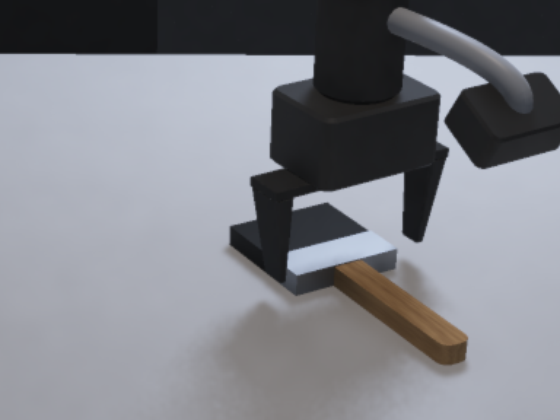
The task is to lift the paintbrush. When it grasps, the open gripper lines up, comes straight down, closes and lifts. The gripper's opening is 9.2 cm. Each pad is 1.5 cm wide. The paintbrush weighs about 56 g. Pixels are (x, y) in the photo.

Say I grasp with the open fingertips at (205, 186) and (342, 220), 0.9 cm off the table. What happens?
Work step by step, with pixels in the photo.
Way in: a finger hits the paintbrush at (339, 220).
Answer: A finger hits the paintbrush on the way in.
